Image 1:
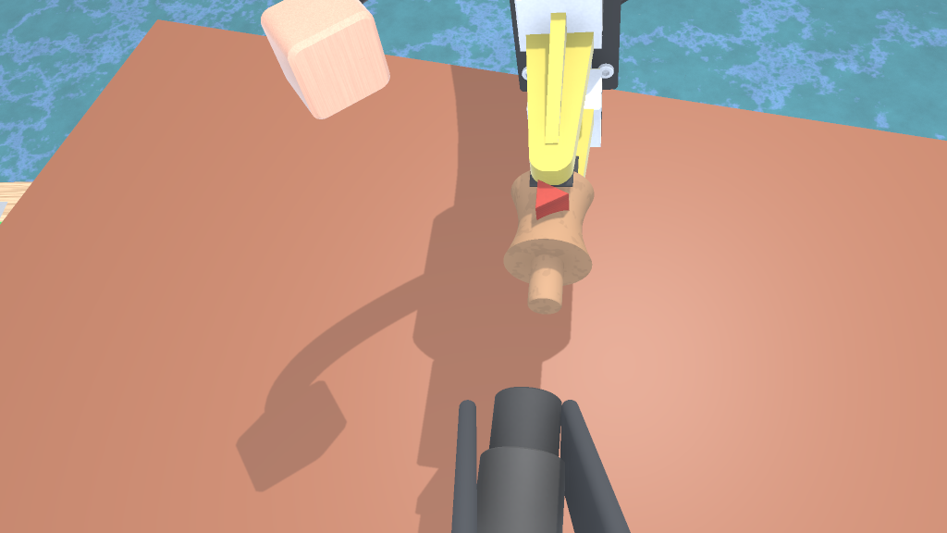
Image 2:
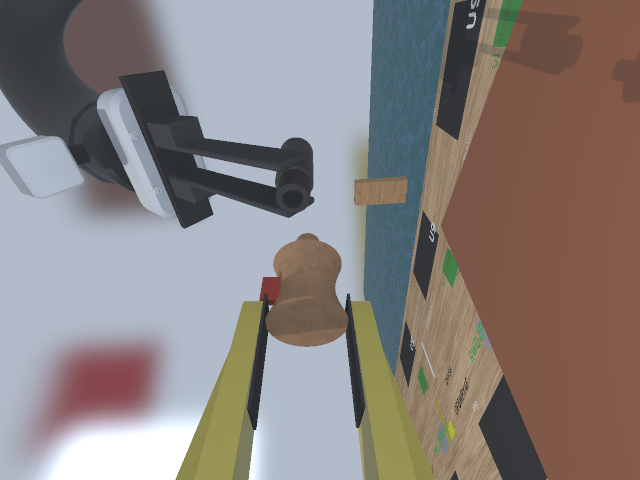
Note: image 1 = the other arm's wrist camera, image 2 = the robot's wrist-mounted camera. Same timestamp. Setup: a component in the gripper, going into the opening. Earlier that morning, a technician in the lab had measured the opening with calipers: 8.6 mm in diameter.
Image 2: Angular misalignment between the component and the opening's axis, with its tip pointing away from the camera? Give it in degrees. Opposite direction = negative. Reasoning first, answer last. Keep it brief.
If it were straight, the component would be seen about 40° from end-on
It's seen about 39° from end-on
Its tail end leans 40 - 39 = 1° closer to the camera, so its tip points farther from the camera
Answer: 1

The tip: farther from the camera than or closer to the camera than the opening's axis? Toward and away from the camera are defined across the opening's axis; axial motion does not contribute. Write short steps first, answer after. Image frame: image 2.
Image 2: tip at [307, 241], opening at [293, 199]
Image 1: tip at [544, 306], opening at [528, 399]
Let g be the gap along the axis, d the offset away from image 2's camera, and s the offset to the right in image 2
s ≈ 5.9 mm
In image 2 it looks 13.6 mm out along the axis: 0.53 g + 0.85 d - 0.04 s = 13.6
In image 1 it looks 20.9 mm out along the axis: 0.93 g + 0.06 d - 0.36 s = 20.9
Solving: g = 24.7 mm, d = 0.9 mm
Answer: farther
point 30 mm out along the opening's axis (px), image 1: [539, 272]
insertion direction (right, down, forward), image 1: [-0.12, 0.85, -0.52]
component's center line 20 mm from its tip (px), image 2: [307, 287]
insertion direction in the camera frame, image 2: [-0.02, -0.64, 0.77]
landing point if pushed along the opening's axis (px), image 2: [307, 201]
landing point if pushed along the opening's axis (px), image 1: [536, 410]
